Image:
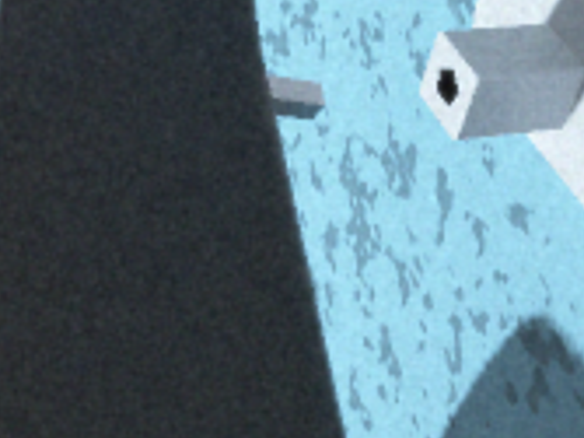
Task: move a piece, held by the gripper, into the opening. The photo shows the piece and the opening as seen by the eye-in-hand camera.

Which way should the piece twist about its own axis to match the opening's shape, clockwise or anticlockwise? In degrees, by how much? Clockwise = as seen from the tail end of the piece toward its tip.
Hard to tell from this view: probably between 32 degrees clockwise and 9 degrees anticlockwise. A closer look or another angle would help.
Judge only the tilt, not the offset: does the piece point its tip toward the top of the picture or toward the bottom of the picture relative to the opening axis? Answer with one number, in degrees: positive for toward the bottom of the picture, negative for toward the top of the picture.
11
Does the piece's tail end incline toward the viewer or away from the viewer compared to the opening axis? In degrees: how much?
11 degrees toward
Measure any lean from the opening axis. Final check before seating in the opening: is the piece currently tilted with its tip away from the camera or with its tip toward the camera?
It is tilted with its tip 11° away from the camera.
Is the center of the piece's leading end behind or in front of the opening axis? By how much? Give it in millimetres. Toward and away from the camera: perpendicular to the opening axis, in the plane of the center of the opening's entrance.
1.2 mm behind
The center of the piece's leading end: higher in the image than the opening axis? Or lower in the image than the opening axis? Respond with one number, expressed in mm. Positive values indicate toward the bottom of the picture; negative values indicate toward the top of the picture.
0.3
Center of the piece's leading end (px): (314, 100)
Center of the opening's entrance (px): (447, 85)
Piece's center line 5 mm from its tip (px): (277, 94)
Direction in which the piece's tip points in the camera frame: [0.87, 0.17, 0.47]
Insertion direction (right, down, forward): [0.94, -0.05, 0.33]
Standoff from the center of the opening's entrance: 16.6 mm
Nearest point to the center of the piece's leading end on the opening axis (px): (318, 97)
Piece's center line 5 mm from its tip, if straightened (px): (273, 103)
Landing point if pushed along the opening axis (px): (442, 88)
